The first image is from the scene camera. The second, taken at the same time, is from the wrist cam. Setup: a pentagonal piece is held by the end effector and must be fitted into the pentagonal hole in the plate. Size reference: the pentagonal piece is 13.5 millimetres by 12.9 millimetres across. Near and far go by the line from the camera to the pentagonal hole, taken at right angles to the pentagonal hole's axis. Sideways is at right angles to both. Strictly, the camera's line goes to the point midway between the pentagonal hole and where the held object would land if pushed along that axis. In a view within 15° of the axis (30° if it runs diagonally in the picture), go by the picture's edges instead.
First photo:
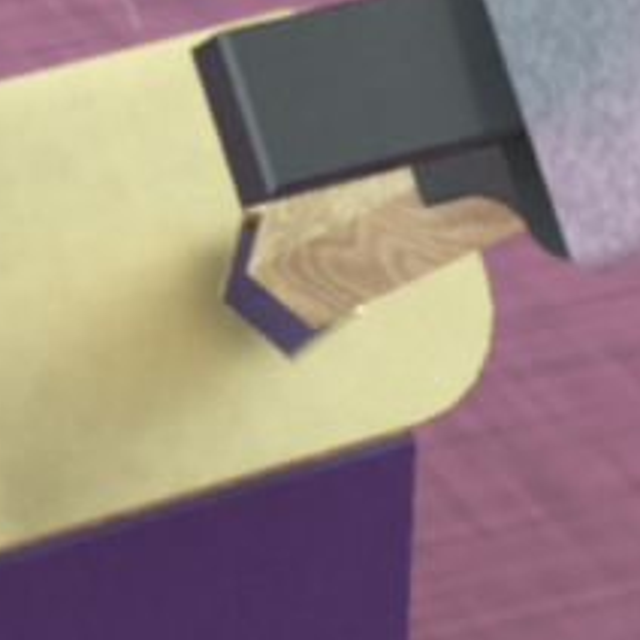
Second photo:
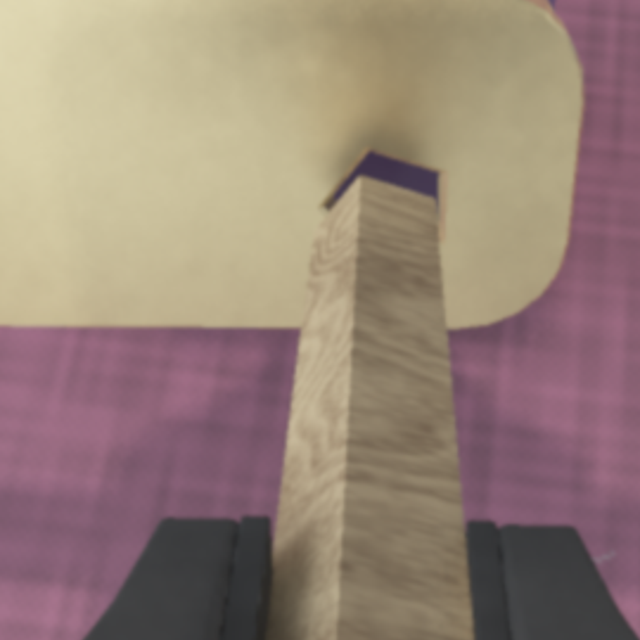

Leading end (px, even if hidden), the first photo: (308, 256)
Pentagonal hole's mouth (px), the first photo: (290, 281)
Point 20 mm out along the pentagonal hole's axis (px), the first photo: (383, 234)
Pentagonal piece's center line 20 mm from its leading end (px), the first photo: (402, 209)
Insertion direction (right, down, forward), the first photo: [-0.34, 0.29, 0.89]
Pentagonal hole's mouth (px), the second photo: (388, 209)
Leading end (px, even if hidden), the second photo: (380, 229)
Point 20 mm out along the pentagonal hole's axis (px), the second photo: (390, 305)
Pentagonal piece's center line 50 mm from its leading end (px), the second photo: (375, 600)
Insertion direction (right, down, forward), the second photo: [0.00, -0.48, 0.88]
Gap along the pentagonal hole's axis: 6.8 mm
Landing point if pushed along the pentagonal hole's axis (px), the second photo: (380, 200)
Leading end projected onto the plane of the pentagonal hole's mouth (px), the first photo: (277, 272)
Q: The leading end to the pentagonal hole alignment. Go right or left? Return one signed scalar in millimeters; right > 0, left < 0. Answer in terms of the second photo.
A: 1.0
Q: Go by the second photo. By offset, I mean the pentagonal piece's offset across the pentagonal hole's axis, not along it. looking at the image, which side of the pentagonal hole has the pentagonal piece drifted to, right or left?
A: left
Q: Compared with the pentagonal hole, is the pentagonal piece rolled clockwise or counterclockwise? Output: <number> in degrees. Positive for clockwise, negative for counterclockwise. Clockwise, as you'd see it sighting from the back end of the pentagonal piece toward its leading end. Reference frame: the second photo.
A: 1
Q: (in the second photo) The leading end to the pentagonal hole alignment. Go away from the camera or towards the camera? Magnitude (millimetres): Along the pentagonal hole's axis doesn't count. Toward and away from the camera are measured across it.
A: Away, 1.1 mm
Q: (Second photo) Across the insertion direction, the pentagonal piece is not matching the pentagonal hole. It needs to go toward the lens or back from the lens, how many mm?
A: Back from the lens, 1.1 mm.
